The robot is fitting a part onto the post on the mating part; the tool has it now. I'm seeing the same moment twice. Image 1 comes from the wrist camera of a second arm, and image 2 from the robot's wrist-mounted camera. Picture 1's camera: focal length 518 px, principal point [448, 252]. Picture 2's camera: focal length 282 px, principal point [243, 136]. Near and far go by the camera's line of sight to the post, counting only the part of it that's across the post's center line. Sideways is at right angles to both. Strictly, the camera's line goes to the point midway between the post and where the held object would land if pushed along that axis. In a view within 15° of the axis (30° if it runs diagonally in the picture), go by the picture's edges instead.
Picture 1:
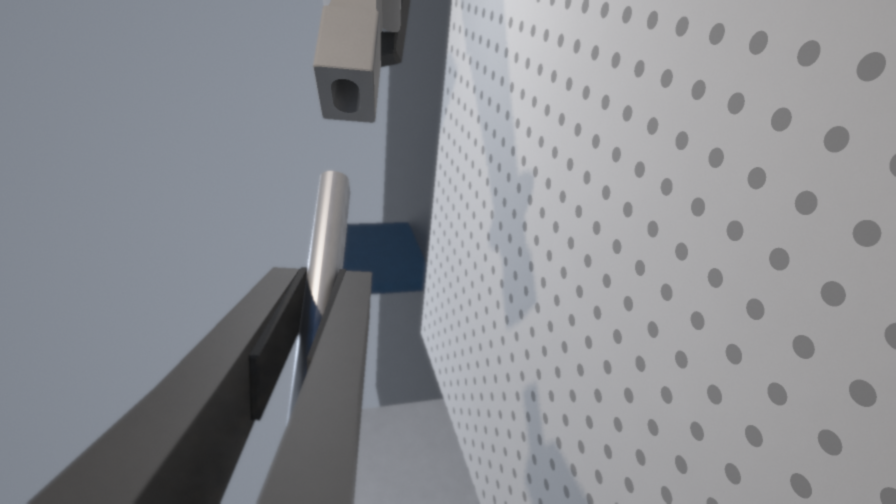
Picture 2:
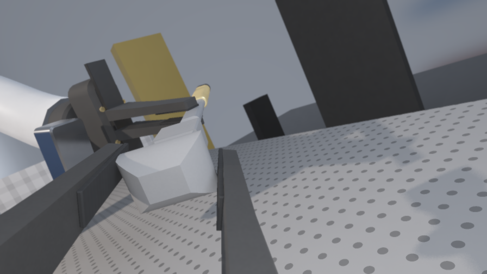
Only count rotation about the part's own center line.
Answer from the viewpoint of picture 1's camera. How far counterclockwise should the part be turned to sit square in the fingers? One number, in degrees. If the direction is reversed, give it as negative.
+21
